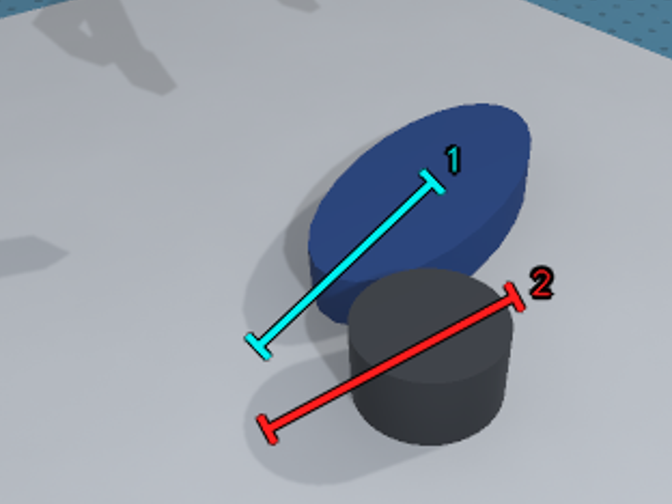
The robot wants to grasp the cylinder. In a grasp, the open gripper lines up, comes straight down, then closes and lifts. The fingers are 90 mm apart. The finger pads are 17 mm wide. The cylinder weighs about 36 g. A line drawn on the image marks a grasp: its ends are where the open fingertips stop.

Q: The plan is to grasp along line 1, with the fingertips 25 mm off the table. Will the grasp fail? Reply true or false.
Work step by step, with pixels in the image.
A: Open fingertips: (258, 346) and (432, 182)
Way in: clear.
Between the pads: nothing. They close 3 mm to the side of it.
Answer: true
